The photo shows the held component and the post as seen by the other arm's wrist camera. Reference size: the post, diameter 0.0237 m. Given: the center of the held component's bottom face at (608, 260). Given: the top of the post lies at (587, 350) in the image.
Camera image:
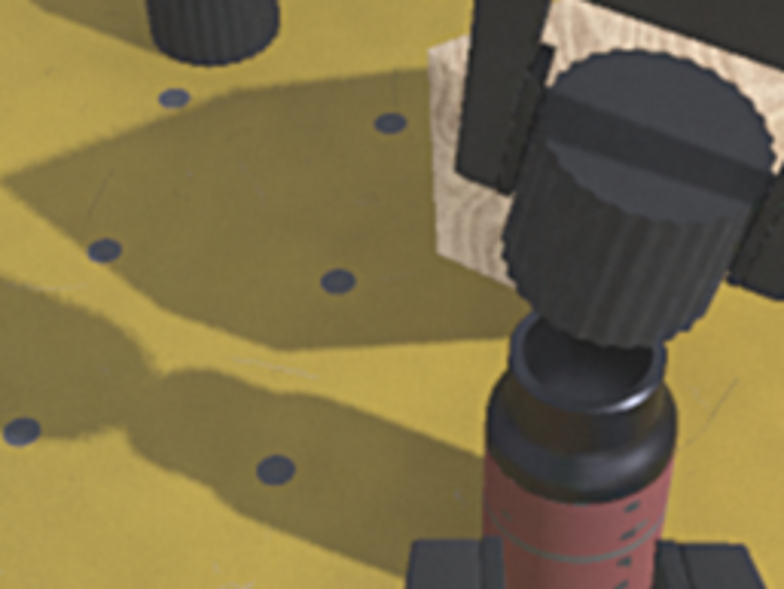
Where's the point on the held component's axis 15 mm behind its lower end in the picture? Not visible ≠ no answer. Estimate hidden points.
(638, 184)
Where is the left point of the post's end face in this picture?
(511, 344)
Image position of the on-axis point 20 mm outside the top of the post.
(596, 251)
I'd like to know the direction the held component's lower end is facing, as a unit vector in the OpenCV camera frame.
[-0.15, 0.53, 0.83]
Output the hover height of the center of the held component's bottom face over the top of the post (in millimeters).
20.5
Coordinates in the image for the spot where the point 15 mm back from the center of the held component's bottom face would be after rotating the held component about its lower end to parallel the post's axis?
(616, 176)
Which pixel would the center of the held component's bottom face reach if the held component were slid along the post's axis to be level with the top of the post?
(598, 361)
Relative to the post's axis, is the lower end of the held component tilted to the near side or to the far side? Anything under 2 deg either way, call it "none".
Far side
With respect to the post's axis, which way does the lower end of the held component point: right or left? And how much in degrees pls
11 deg left
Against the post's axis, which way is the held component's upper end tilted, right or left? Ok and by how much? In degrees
11 deg right
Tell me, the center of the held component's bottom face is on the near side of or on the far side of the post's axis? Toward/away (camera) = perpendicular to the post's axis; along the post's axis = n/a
Near side
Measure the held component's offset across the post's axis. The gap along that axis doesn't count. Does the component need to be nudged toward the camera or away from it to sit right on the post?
Away from it
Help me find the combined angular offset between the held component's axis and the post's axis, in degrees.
12
